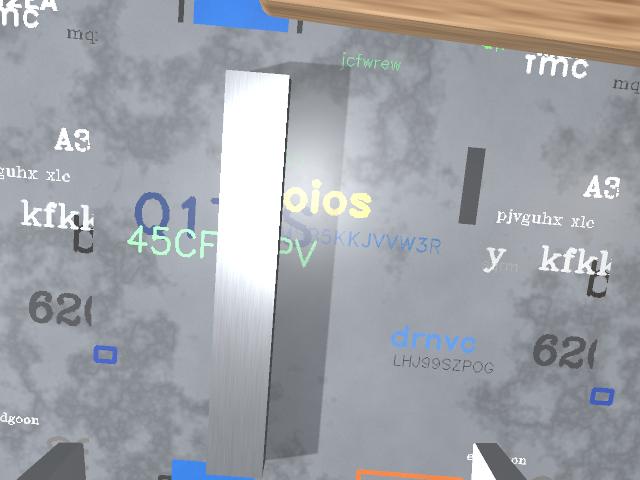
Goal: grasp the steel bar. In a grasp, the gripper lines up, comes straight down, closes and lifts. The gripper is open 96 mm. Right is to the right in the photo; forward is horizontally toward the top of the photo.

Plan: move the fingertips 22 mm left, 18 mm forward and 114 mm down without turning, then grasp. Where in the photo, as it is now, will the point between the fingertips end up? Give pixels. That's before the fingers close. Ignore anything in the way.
(250, 283)

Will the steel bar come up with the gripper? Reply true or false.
true

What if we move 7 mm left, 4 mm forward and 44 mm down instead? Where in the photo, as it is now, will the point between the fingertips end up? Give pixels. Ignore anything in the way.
(268, 375)

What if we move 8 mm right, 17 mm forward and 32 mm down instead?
(311, 349)

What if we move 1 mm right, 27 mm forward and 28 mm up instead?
(270, 415)

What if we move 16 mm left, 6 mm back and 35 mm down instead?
(237, 414)

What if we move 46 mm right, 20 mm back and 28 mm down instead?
(435, 469)

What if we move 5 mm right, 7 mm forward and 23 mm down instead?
(301, 392)
